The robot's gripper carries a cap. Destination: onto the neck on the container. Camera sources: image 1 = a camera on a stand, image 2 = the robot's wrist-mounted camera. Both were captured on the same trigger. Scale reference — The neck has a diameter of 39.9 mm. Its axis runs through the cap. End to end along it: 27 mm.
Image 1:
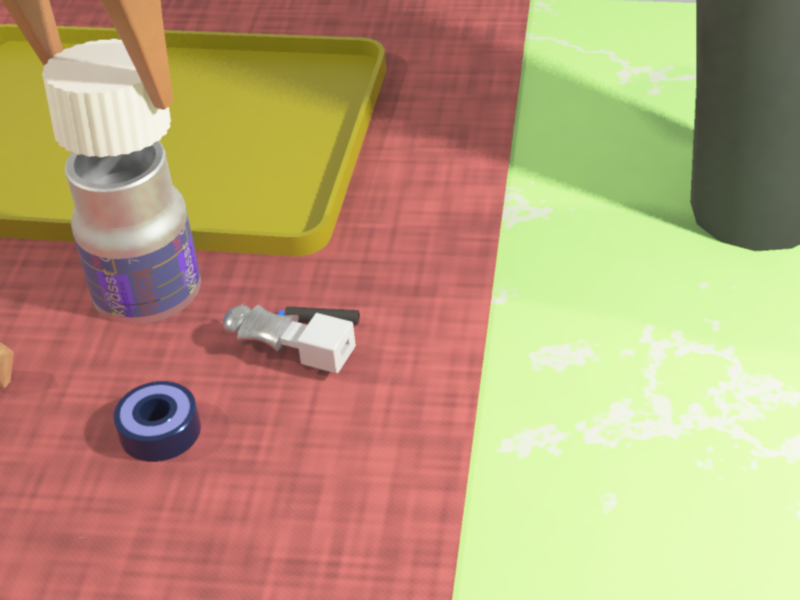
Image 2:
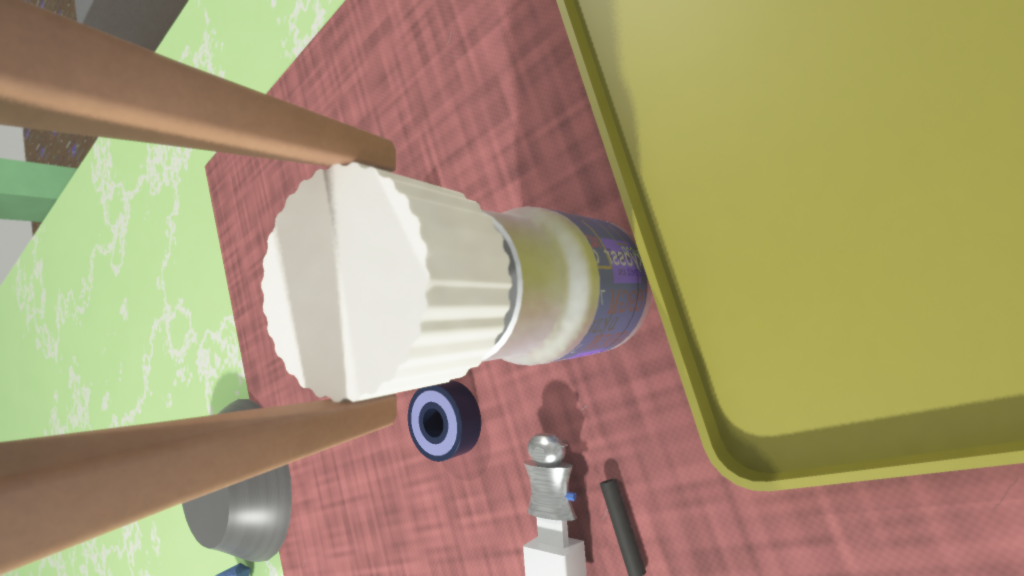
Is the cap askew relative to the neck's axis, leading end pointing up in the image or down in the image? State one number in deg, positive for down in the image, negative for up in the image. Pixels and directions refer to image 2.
1
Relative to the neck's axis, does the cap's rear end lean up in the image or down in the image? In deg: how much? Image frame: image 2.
up, 1°
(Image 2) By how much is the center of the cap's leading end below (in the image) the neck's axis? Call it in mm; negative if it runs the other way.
0
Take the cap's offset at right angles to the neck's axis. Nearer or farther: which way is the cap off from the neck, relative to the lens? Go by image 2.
Nearer
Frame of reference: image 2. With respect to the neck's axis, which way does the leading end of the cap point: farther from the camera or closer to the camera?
farther
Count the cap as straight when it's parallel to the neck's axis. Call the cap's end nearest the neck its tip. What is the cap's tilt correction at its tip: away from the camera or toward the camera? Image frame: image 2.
The tip needs 6° toward the camera.
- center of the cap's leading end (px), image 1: x=112, y=127
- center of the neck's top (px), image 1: x=114, y=159
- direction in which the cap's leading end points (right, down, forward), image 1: [0.03, 0.81, 0.59]
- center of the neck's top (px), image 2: x=457, y=285
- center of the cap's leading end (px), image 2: x=428, y=285
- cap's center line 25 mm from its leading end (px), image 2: x=344, y=282
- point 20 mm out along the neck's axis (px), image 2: x=396, y=285
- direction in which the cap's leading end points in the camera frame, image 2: [0.51, 0.02, 0.86]
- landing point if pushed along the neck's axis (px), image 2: x=466, y=285
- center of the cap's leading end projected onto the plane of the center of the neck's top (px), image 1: x=119, y=154
